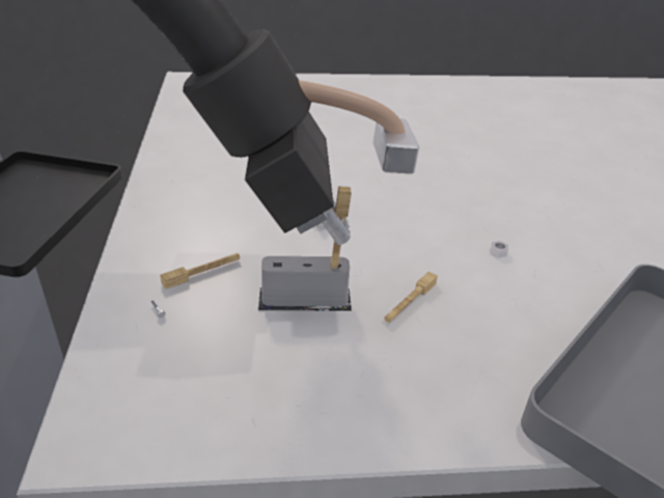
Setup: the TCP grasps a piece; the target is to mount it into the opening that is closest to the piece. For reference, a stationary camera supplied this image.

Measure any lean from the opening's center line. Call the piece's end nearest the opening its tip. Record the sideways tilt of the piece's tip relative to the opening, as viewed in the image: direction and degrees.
Left, 4°

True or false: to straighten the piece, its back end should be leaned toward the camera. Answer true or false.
false

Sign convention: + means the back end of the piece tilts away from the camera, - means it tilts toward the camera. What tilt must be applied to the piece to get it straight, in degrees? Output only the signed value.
+3

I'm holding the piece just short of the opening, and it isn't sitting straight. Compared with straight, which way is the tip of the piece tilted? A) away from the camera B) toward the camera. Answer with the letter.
A

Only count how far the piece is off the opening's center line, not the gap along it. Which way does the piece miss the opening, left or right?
left

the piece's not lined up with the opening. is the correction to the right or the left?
to the right
